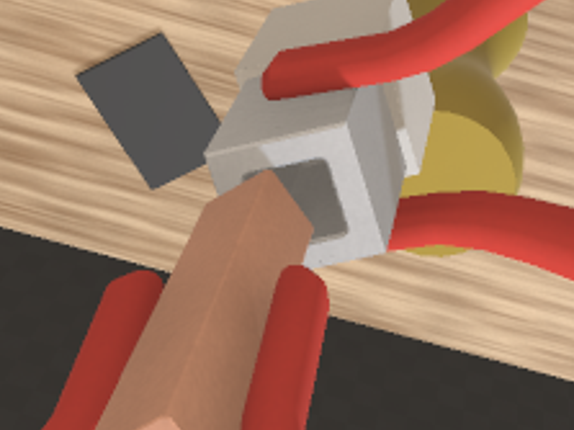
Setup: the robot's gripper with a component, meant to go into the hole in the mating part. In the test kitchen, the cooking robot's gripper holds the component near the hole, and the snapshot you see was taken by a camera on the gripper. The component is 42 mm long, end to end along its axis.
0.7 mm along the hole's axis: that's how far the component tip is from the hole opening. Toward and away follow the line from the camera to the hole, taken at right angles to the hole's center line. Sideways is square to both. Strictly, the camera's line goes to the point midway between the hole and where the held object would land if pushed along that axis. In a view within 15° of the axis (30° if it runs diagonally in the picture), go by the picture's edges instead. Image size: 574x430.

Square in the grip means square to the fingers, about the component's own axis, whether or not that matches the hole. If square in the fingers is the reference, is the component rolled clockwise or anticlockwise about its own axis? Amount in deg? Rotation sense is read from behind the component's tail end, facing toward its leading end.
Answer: 28.4° anticlockwise

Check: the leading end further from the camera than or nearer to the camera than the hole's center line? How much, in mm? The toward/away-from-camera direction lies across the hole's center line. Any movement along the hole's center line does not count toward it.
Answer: 2.8 mm further

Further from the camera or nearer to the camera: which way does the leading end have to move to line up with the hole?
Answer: Nearer

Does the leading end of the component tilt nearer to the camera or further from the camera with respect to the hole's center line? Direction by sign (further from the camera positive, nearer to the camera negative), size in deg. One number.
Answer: -1.2

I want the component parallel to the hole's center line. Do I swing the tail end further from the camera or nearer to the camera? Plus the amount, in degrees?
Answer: 1.2° nearer

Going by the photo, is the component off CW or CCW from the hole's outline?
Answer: It's off 17.3° CCW.

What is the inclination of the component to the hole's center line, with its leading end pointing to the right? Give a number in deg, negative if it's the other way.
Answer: -1.0

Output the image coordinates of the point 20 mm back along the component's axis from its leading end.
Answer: (216, 322)

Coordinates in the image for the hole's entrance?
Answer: (294, 205)

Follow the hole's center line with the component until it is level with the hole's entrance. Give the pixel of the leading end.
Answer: (261, 213)

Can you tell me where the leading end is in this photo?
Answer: (259, 217)

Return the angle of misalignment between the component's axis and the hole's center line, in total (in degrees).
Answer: 1.6
